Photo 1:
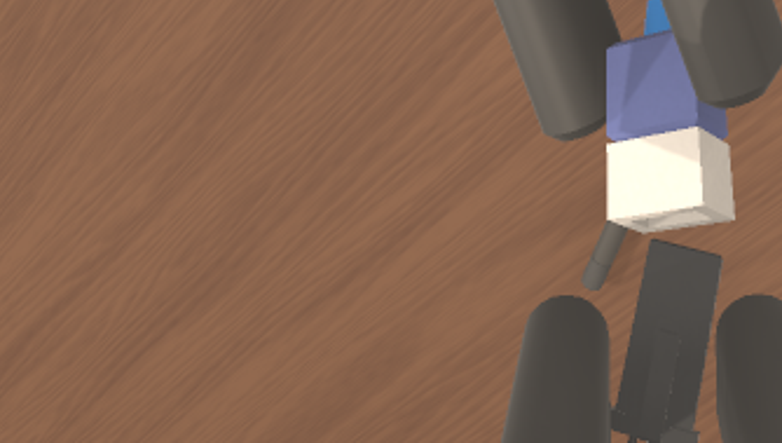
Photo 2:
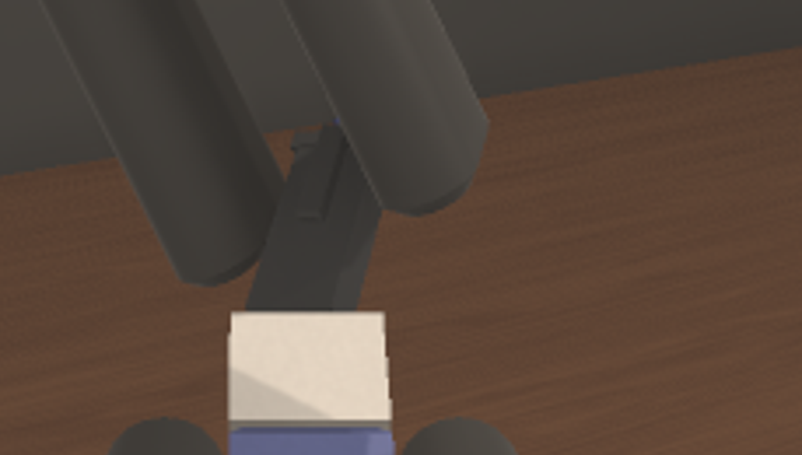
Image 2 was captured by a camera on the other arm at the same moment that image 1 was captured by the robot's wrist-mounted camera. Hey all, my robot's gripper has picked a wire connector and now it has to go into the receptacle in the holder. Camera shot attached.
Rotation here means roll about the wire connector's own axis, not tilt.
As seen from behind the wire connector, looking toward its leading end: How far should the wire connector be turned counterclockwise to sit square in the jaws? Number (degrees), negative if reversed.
-7
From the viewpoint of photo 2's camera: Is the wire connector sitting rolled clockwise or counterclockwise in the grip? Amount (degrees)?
7° clockwise
